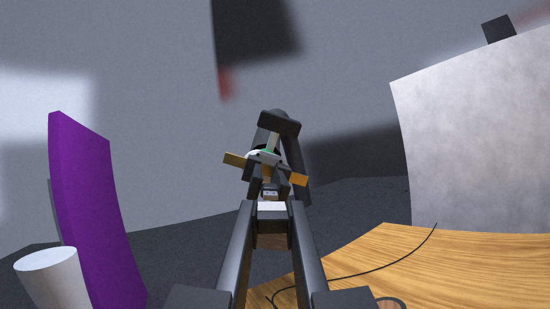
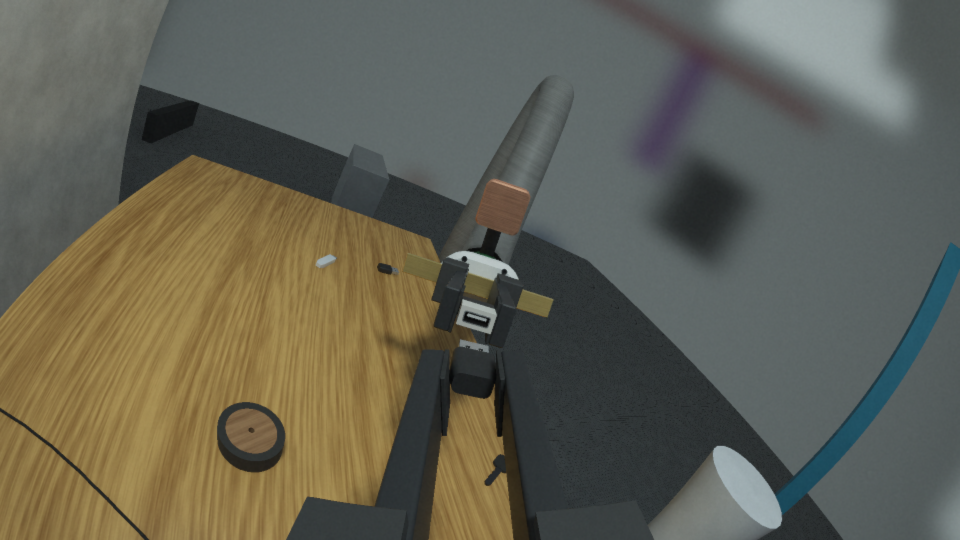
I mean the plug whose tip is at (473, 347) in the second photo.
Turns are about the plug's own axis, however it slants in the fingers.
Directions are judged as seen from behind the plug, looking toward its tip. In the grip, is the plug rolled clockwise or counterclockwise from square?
Clockwise
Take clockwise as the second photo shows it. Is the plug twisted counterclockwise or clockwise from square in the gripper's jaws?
Clockwise
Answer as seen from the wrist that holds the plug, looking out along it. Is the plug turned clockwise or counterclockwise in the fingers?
Clockwise
